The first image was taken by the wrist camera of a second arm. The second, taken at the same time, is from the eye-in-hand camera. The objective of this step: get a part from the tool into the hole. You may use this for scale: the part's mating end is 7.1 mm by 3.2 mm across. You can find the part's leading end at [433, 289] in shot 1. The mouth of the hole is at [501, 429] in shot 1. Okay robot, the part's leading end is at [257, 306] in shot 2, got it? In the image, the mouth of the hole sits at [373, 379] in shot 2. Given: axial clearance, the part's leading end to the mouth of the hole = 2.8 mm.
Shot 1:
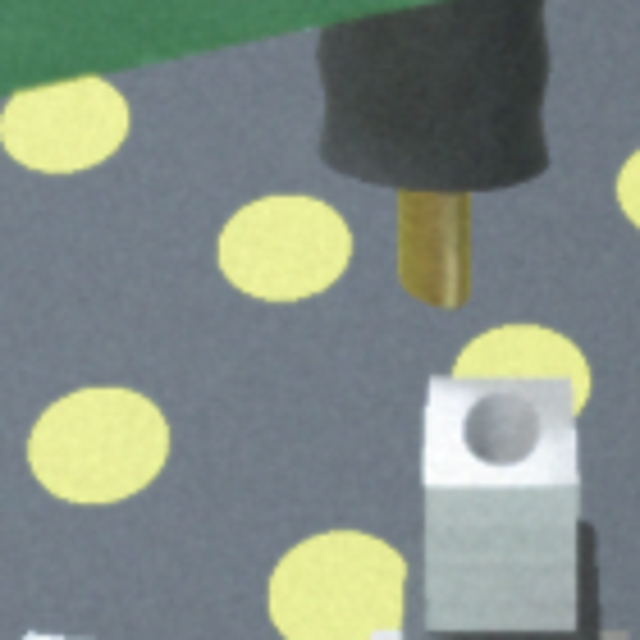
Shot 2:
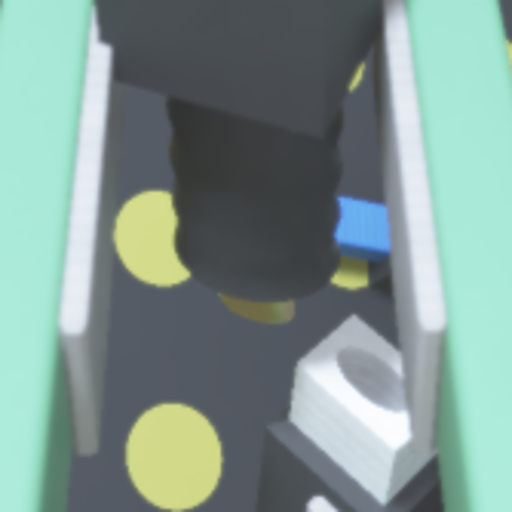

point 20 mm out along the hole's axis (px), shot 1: [501, 65]
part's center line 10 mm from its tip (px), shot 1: [433, 113]
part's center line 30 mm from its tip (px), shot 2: [253, 52]
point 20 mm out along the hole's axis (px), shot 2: [400, 235]
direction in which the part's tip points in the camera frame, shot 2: [0.02, 0.83, 0.55]
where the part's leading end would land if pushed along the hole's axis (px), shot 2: [255, 325]
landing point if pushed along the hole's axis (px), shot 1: [434, 333]
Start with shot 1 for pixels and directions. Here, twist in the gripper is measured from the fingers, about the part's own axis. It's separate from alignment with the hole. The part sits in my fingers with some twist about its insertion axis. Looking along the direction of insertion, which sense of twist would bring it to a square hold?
Counterclockwise
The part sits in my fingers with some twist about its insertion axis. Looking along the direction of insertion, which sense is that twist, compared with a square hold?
Clockwise
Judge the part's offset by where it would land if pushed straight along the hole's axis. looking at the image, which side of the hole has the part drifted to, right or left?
left
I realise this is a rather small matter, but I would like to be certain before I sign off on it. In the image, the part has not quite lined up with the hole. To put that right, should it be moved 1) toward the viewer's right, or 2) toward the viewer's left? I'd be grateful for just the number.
1
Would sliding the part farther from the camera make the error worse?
Yes
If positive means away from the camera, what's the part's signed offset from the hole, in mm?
+11.2 mm
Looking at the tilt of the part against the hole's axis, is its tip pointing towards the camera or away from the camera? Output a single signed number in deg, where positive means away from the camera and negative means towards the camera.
-6
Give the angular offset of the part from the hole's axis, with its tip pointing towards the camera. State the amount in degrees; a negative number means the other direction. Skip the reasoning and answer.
6
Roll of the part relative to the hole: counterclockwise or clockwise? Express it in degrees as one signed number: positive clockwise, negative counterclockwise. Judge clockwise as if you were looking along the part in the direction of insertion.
-22
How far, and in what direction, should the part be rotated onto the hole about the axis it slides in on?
22 degrees clockwise
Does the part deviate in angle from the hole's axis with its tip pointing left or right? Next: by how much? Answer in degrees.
0°
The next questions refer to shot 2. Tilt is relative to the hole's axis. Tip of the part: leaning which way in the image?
Right
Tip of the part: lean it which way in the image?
Left
